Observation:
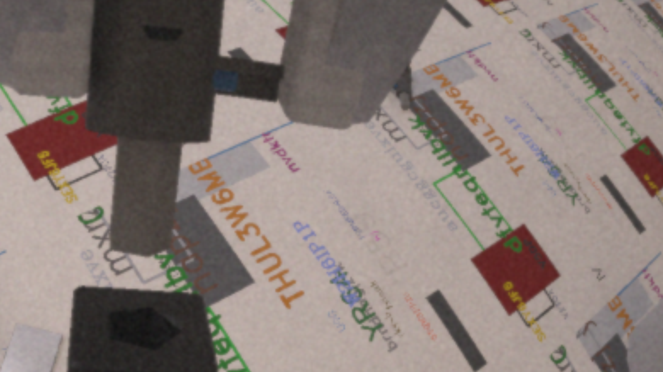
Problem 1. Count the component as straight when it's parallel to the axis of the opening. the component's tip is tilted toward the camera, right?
yes
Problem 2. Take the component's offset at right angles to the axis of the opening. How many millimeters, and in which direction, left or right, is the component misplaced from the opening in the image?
1.5 mm, left
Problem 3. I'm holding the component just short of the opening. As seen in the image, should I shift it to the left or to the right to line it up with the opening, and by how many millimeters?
To the right, 1.5 mm
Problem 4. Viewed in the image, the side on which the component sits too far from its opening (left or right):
Left
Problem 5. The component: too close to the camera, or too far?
Too far
